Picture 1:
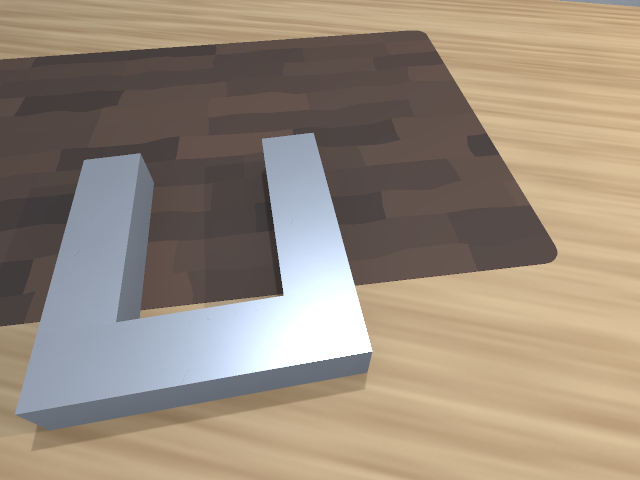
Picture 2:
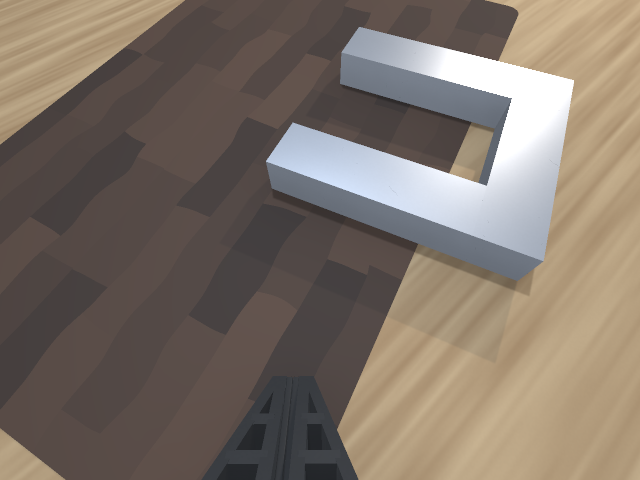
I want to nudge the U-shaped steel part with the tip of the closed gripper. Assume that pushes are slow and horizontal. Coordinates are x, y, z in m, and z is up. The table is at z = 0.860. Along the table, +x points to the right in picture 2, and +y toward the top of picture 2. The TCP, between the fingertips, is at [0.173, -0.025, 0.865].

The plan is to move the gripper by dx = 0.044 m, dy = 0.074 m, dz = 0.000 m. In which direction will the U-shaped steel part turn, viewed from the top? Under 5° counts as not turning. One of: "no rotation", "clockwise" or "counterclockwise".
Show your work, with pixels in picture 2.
The push goes from [293, 383] to [404, 196].
In picture 2, it goes mostly up.
The center of mass is at [443, 139]. Projected to the push's height, it's at [440, 145].
The push's line passes through the center of mass.
Pushing up, through the center of mass, slides it with almost no turn.
Answer: no rotation

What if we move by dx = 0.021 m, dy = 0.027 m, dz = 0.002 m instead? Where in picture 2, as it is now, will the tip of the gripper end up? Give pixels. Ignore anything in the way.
[353, 301]

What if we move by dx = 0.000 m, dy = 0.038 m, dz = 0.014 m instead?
[294, 260]

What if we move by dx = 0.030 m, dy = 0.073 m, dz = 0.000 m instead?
[371, 198]
